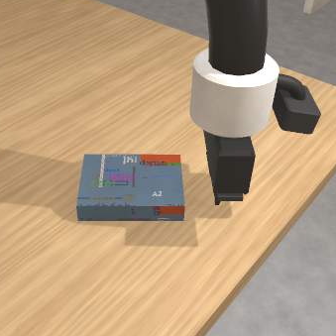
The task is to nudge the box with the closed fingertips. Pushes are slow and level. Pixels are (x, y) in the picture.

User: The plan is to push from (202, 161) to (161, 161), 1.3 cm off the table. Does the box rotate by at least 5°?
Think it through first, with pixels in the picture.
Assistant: In the picture, it goes mostly left.
The center of mass is at (131, 186).
The push's line passes above the center of mass.
Pushing left, above the center of mass, turns it counterclockwise.
Answer: Yes
